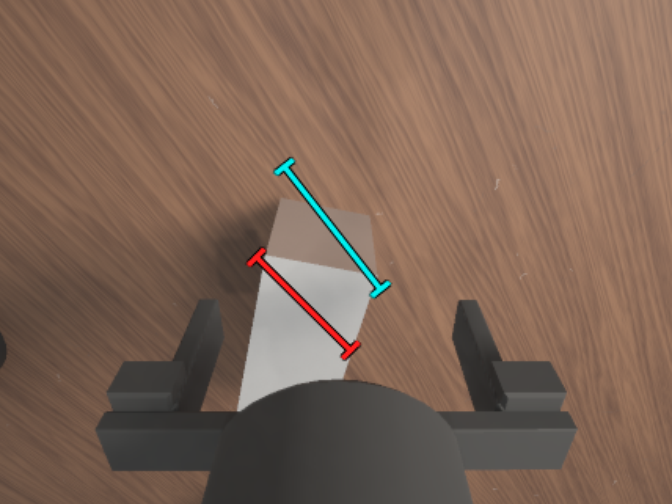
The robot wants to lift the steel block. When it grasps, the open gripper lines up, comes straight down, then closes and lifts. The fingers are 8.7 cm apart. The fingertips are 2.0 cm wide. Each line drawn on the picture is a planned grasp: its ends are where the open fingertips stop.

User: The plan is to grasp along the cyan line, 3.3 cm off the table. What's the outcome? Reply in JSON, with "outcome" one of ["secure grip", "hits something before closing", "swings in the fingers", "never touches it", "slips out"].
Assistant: {"outcome": "slips out"}
